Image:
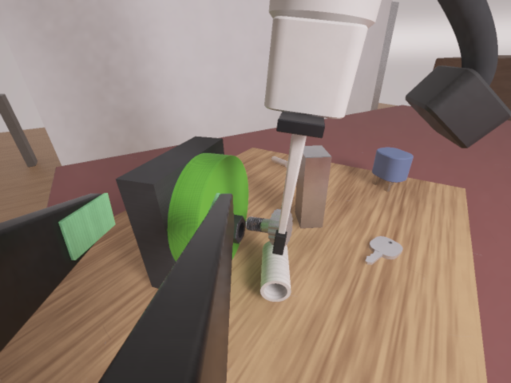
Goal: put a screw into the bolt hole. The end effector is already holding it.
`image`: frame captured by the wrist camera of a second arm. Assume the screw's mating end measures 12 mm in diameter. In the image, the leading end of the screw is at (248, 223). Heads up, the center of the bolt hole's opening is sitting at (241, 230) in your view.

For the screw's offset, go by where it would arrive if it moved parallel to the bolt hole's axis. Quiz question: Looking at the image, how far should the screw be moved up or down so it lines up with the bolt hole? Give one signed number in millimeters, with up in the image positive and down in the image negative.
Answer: -7 mm

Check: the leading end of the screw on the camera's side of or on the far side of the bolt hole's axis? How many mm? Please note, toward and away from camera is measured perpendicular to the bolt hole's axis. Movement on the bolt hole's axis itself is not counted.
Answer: Unclear from this view: somewhere between 6 mm to the camera's side and 6 mm to the far side. A closer look or another angle would help.

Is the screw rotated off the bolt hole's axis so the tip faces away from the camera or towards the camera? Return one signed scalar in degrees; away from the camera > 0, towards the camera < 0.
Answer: 12
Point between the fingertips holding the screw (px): (280, 236)
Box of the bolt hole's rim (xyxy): [238, 222, 244, 237]
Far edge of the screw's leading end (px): (252, 223)
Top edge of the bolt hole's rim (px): (242, 222)
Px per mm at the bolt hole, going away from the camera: 0.4
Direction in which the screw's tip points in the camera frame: [-0.89, -0.08, 0.46]
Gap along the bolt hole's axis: 5 mm
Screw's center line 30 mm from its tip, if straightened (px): (283, 229)
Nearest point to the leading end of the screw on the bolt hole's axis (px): (247, 231)
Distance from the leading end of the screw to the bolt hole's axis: 7 mm
